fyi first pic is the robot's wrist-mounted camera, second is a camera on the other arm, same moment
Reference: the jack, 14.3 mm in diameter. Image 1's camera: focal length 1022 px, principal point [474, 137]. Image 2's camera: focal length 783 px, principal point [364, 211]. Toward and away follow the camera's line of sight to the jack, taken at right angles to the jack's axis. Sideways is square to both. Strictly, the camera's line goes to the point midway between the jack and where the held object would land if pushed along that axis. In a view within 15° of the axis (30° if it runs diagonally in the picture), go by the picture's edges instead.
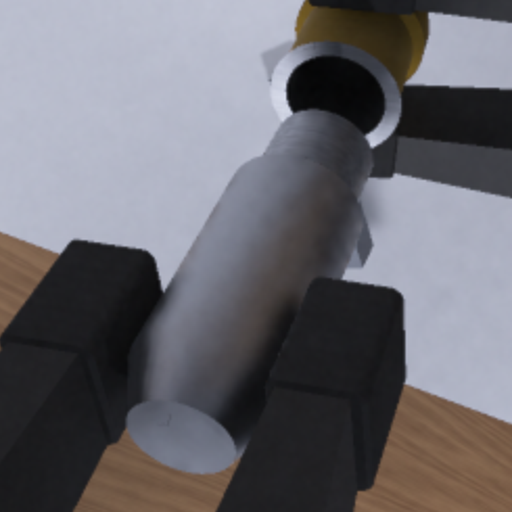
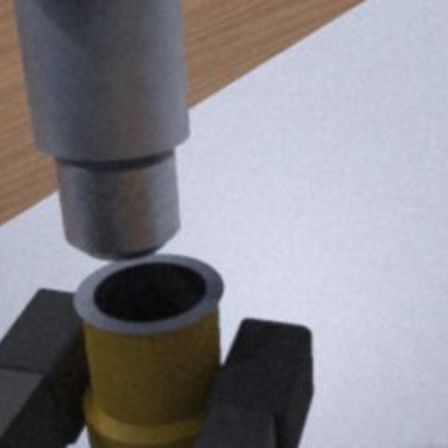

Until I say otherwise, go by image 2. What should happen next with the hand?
Swing the grasped round plug's rear end 5° nearer to the camera, pivoting on its tip. Shift the grasped round plug 2.6 mm to the right. Then push it straight in.
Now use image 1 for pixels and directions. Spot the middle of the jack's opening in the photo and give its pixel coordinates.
[335, 98]
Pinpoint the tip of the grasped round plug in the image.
[328, 142]
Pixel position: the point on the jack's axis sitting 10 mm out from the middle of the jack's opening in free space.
[319, 140]
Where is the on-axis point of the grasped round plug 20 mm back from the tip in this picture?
[279, 240]
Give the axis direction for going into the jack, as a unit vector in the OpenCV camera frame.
[0.11, -0.58, 0.81]
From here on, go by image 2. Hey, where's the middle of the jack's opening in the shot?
[150, 290]
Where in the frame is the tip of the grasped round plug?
[125, 244]
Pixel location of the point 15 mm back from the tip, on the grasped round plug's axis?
[113, 127]
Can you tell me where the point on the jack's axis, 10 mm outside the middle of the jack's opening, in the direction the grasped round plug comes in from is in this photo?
[144, 222]
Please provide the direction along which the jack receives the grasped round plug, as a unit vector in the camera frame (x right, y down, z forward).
[-0.05, 0.89, 0.46]
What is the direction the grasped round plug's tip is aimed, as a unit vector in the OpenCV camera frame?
[-0.02, 0.92, 0.39]
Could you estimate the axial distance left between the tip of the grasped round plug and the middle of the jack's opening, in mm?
7.0
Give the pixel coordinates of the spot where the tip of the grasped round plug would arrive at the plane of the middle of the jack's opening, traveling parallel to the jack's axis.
[130, 291]
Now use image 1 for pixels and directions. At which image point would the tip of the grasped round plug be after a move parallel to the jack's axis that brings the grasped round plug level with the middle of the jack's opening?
[339, 114]
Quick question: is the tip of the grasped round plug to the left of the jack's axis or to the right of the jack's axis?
Right
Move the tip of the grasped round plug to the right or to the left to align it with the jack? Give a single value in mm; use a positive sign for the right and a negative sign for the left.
-1.3
